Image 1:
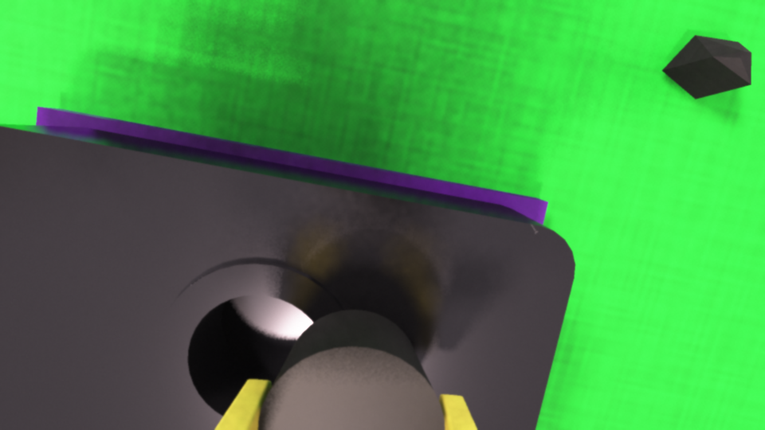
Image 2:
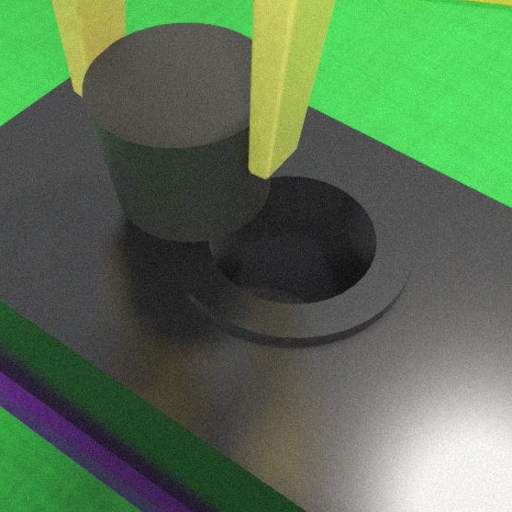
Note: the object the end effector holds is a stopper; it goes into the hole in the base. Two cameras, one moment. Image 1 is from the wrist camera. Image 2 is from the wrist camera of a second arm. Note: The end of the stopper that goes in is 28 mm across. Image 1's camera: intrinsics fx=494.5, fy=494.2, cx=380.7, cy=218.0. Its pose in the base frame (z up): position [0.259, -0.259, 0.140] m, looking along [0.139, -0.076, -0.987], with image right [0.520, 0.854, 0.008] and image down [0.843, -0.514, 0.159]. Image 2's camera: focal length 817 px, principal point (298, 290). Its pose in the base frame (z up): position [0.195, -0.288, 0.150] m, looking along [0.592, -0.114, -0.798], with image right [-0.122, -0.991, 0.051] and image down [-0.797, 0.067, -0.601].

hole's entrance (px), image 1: (257, 362)
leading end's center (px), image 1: (352, 372)
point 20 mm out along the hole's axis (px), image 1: (228, 415)
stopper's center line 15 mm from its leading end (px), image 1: (352, 411)
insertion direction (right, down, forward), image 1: [-0.01, -0.16, 0.99]
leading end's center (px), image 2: (194, 184)
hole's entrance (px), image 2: (293, 236)
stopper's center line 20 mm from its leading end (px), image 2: (182, 93)
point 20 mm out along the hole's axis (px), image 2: (299, 149)
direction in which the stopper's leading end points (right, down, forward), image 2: [-0.01, 0.60, 0.80]
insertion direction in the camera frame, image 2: [-0.05, 0.60, 0.80]
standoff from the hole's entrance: 2.1 mm
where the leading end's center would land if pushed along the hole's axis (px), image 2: (194, 192)
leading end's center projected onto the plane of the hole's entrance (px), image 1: (353, 367)
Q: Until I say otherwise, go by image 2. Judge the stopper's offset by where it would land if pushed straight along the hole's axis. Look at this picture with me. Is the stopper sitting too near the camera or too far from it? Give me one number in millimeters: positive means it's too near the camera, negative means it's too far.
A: -10.1 mm
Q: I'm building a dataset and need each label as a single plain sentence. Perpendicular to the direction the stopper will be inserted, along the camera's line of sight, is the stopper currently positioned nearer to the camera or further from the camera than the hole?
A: It is positioned further from the camera.
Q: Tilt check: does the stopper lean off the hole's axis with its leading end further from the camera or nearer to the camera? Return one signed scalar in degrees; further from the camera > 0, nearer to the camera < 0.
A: 0
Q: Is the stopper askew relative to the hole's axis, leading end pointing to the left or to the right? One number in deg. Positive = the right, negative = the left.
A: +3
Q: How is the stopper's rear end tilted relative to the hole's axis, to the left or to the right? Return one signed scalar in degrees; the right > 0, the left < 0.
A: -3
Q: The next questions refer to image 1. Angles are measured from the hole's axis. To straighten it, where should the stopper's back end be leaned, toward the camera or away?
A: It should be leaned away from the camera.
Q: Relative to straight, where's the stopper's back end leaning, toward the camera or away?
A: It's leaning toward the camera.
